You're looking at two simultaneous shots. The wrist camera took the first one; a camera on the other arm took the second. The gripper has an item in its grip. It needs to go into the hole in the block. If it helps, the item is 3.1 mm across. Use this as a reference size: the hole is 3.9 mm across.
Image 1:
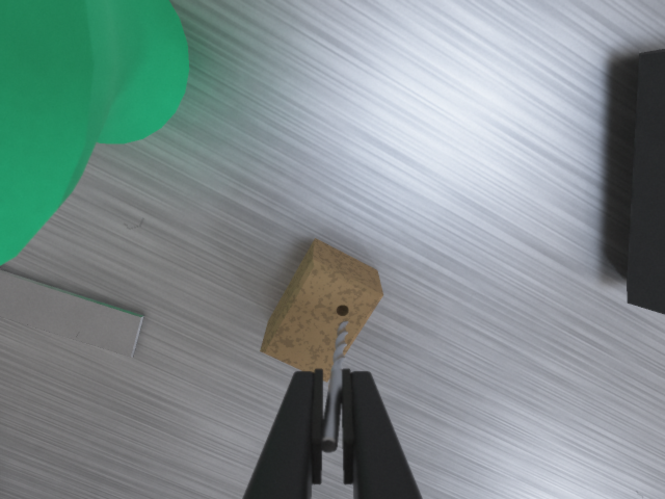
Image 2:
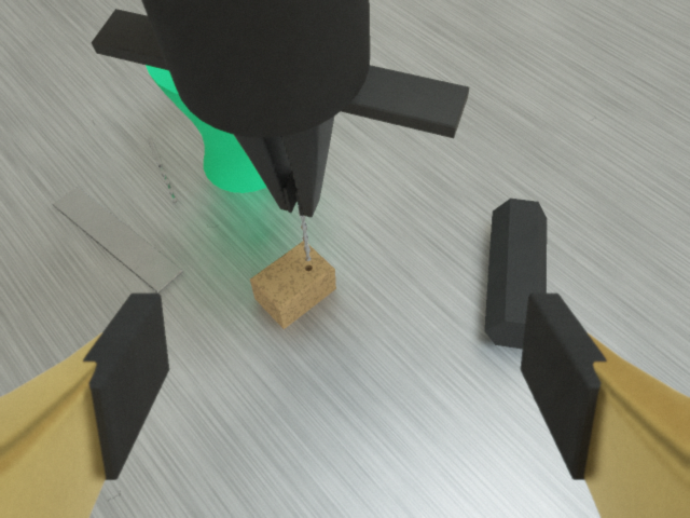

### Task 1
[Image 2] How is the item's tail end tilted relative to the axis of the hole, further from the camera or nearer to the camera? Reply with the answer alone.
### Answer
further
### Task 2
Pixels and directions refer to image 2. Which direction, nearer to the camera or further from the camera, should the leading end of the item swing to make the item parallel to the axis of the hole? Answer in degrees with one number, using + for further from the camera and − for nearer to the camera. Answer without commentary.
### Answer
8
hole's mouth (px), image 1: (342,310)
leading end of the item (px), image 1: (343,323)
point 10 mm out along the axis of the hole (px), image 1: (343,326)
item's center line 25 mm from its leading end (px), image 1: (338,362)
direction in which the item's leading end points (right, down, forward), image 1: [0.07, -0.21, 0.97]
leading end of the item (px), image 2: (307,259)
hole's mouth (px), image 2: (308,268)
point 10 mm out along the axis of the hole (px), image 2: (307,257)
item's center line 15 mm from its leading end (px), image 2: (305,239)
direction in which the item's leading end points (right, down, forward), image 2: [0.04, 0.67, 0.74]
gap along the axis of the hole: 8 mm
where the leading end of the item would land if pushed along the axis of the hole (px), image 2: (308,268)
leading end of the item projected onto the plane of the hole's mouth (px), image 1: (343,311)
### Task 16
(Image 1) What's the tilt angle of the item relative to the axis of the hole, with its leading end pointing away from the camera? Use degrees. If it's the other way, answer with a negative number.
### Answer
8
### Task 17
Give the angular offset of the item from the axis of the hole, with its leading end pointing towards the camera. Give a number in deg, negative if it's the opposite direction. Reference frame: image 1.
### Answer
-8
